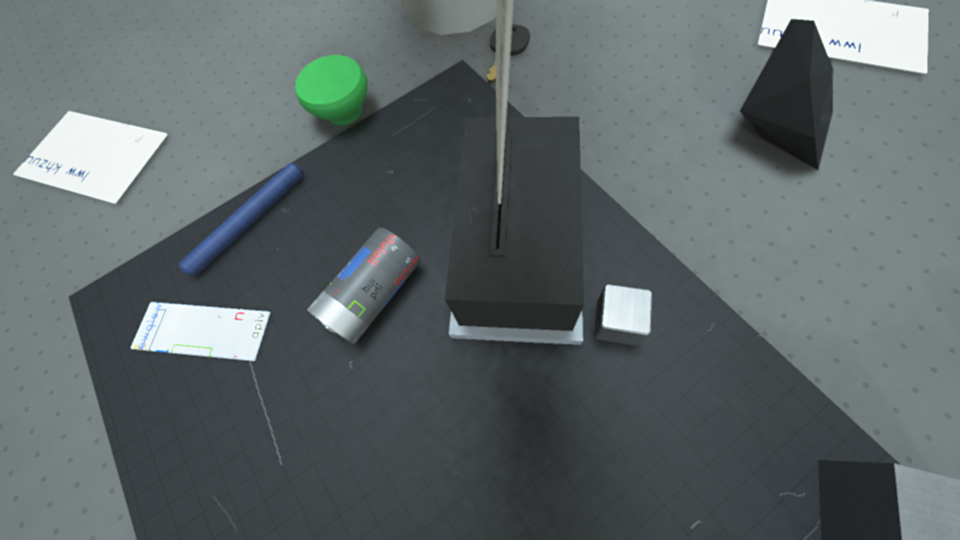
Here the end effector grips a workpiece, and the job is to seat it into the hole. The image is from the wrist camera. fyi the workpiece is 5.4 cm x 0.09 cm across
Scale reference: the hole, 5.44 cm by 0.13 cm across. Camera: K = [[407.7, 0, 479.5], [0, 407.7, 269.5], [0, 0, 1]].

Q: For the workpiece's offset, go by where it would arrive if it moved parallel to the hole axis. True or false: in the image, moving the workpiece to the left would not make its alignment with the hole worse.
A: True
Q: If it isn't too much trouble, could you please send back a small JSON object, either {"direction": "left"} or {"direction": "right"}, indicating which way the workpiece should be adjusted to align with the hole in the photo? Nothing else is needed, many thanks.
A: {"direction": "left"}
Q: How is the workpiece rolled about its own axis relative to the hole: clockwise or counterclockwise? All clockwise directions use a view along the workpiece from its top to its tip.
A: counterclockwise
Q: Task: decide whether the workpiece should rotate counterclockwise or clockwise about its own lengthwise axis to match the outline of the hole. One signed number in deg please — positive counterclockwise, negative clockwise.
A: -4
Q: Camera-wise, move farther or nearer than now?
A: Farther
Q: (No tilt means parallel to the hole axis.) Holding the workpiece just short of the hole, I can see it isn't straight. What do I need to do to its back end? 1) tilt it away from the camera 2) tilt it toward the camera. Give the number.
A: 1
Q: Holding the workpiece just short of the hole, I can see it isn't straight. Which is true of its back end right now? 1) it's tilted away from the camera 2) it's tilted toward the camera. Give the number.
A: 2
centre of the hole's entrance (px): [501, 189]
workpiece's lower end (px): [498, 127]
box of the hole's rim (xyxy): [495, 138, 506, 246]
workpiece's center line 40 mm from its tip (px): [501, 18]
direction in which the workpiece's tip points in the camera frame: [0.02, 0.29, 0.96]
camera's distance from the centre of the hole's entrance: 17.1 cm
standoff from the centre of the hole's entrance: 38 mm
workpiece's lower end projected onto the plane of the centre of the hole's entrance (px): [503, 194]
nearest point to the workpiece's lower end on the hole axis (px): [495, 121]
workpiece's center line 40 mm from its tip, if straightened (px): [488, 4]
